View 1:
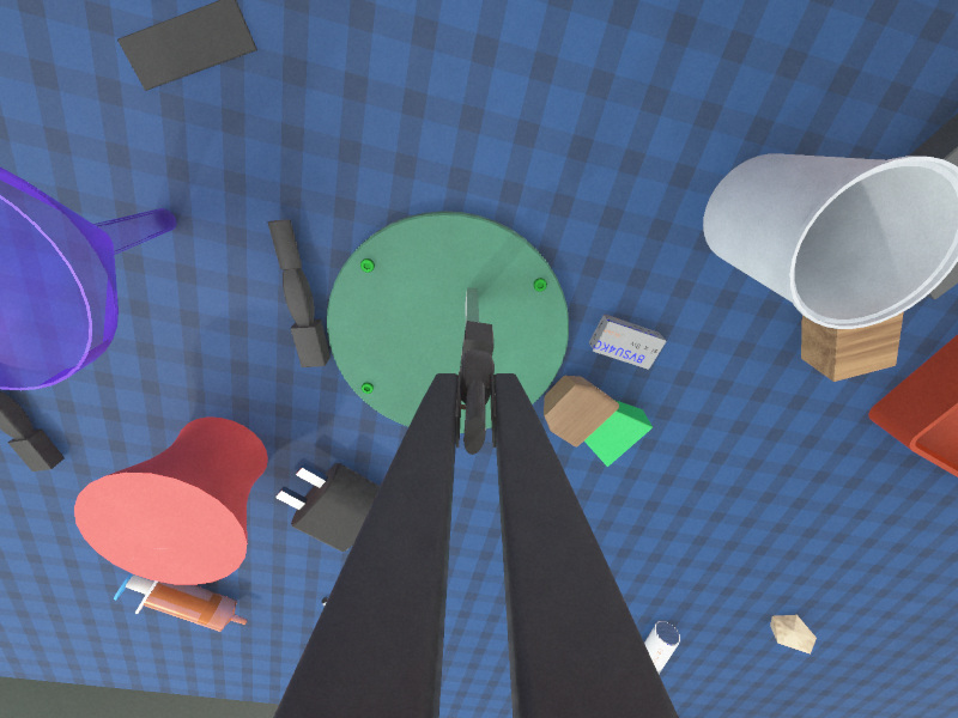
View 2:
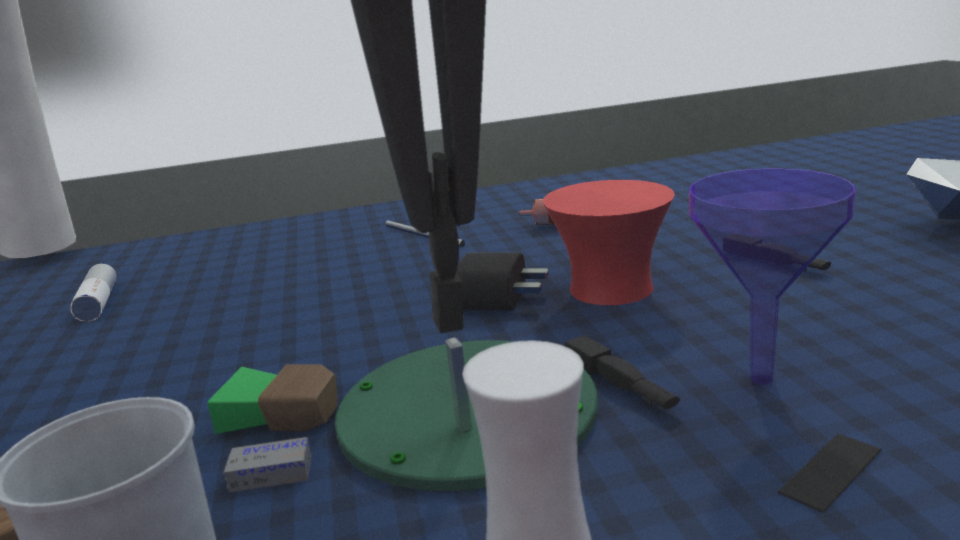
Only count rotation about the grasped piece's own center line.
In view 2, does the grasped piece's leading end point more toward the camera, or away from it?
away
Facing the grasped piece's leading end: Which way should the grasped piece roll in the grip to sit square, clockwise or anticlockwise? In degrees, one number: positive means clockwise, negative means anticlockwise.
8.8
